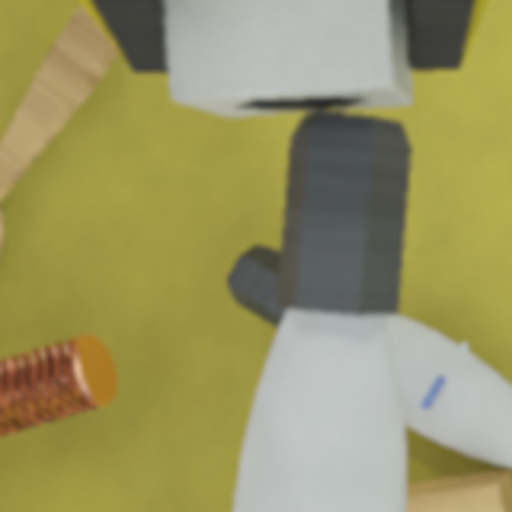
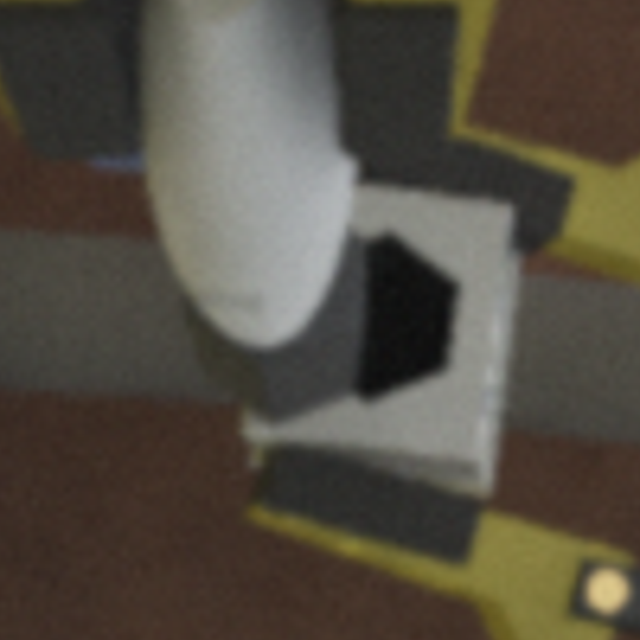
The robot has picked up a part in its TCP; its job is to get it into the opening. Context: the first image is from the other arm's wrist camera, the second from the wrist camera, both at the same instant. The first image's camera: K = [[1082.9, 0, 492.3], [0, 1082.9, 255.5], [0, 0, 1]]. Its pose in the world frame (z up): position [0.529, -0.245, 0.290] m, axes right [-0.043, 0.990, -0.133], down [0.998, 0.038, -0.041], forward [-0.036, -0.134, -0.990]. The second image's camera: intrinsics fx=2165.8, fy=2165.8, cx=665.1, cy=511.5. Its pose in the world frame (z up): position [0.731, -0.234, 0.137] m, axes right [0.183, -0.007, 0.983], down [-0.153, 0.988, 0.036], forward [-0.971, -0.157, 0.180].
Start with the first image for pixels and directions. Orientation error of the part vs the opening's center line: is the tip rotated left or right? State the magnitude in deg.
Right, 8°
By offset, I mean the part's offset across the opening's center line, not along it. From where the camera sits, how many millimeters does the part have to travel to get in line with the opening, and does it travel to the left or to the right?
6.9 mm, to the left
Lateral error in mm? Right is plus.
6.9 mm
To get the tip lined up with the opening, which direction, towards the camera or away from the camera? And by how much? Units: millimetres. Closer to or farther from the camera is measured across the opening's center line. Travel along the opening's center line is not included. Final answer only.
Towards, 7.8 mm
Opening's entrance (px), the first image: (302, 103)
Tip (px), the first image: (352, 117)
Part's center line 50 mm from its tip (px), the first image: (324, 459)
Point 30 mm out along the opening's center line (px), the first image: (317, 321)
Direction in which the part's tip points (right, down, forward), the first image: [0.09, -1.00, -0.03]
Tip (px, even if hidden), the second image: (286, 353)
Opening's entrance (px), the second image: (377, 316)
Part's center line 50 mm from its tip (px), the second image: (260, 188)
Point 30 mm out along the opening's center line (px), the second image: (363, 267)
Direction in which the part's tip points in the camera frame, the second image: [-0.13, 0.20, 0.97]
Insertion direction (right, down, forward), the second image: [-0.09, 0.06, 0.99]
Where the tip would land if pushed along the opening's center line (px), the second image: (287, 355)
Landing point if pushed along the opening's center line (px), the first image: (352, 107)
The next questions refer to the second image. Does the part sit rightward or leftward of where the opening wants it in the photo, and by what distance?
Leftward, 9.5 mm
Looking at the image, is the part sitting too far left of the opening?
Yes
